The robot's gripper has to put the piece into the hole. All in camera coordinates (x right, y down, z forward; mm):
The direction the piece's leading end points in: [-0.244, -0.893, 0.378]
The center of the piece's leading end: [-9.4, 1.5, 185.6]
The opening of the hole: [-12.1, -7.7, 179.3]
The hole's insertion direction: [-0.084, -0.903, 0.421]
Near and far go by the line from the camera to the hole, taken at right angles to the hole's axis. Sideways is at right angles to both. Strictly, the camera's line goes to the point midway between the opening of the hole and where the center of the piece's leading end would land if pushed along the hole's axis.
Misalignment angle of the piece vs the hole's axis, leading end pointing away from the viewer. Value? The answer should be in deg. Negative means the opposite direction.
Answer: -2
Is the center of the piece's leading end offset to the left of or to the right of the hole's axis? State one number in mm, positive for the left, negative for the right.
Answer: -2.4
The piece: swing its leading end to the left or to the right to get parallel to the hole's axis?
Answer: right
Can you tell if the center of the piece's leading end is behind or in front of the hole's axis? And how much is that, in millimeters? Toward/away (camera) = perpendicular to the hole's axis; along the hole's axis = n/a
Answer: behind, 9.5 mm
